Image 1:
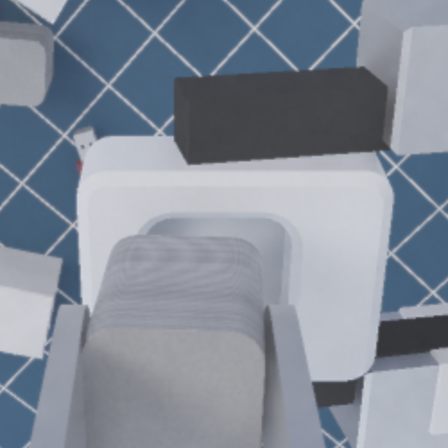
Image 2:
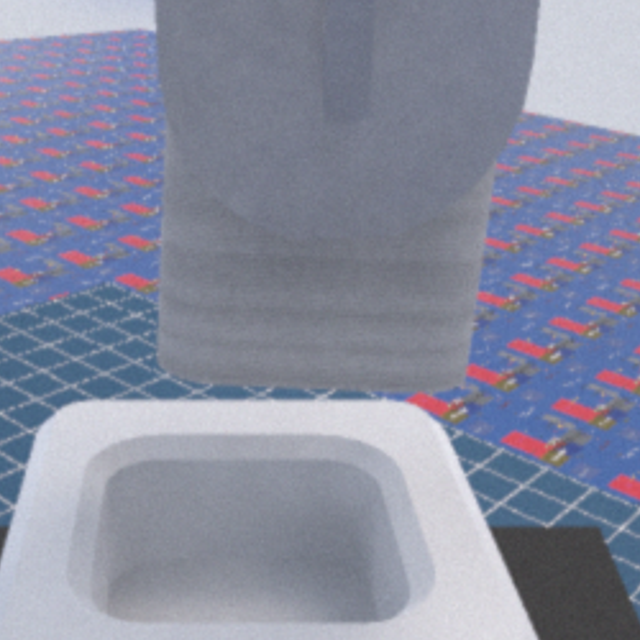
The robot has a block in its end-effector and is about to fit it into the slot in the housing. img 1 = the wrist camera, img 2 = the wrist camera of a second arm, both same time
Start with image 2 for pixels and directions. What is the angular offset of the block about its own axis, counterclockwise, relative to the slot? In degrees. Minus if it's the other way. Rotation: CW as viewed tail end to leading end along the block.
0
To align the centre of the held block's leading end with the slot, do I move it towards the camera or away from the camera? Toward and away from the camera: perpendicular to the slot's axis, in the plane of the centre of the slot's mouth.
Towards
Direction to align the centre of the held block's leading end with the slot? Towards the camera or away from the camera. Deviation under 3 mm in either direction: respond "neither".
Towards
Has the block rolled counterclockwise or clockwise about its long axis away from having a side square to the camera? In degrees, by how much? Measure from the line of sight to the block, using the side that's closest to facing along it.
Counterclockwise, 7 degrees
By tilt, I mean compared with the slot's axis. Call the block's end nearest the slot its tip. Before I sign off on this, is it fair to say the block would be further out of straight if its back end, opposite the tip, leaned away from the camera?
Yes
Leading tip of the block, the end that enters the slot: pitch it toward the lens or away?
Away
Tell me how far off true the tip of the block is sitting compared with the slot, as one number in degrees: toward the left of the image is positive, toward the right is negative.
2°
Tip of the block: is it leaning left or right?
Left.
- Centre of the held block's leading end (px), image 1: [185, 305]
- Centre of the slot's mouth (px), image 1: [217, 289]
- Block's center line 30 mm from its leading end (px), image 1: [173, 404]
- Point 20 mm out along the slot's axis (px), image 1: [221, 348]
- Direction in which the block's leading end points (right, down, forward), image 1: [0.06, -0.48, 0.87]
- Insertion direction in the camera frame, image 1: [0.00, -0.52, 0.85]
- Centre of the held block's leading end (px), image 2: [302, 335]
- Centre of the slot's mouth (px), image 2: [246, 515]
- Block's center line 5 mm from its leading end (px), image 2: [306, 279]
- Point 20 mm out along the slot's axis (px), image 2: [251, 297]
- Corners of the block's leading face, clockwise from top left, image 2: [163, 287], [416, 298], [478, 396], [154, 383]
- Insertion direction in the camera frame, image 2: [0.00, 0.92, 0.40]
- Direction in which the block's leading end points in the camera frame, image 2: [-0.05, 0.94, 0.34]
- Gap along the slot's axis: 14 mm
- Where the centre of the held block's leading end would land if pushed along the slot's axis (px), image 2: [295, 481]
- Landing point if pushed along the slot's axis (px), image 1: [184, 264]
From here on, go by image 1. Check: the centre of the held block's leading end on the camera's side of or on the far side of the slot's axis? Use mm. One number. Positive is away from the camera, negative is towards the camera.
-5
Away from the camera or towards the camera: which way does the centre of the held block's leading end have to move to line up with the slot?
Away
